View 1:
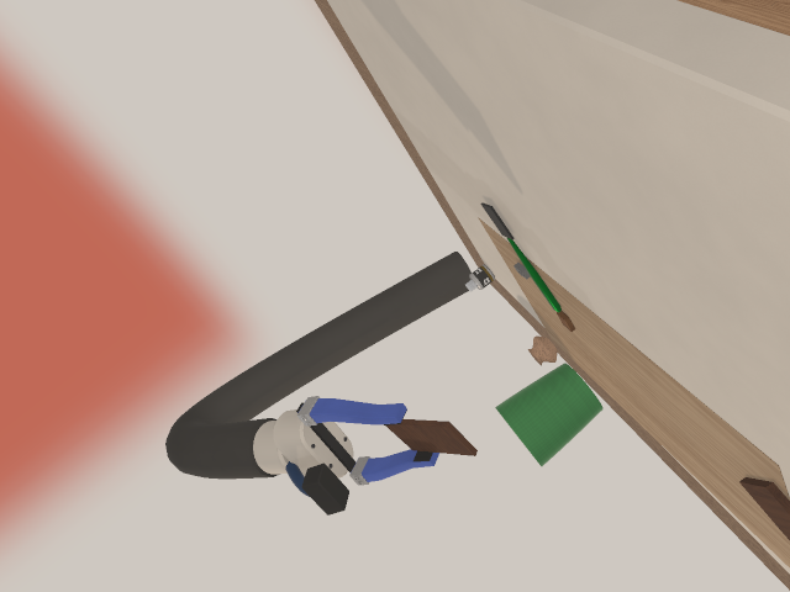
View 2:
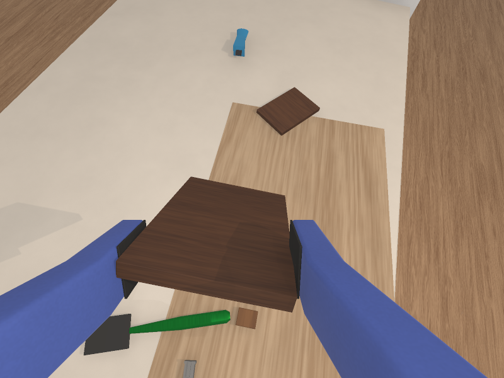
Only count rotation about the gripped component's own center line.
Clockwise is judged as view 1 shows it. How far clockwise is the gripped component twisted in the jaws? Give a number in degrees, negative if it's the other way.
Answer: -11
